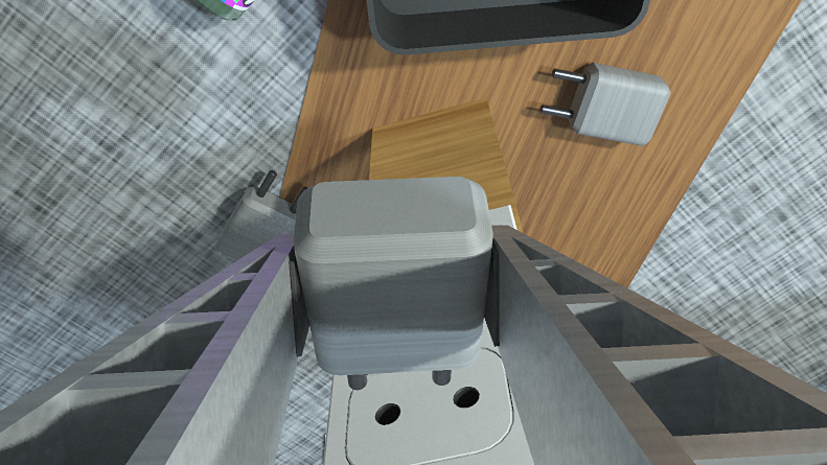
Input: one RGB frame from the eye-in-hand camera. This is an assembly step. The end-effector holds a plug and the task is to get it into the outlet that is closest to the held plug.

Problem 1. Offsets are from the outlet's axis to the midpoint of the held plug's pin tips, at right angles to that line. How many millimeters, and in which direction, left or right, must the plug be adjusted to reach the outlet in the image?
4 mm, right
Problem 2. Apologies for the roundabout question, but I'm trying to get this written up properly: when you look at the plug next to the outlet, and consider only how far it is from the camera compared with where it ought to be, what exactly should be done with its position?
Move it closer to the camera
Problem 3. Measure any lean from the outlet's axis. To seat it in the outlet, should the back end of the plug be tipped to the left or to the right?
left
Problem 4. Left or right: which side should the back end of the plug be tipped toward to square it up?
Left
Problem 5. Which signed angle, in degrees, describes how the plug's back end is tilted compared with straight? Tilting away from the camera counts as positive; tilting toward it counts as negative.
-17°
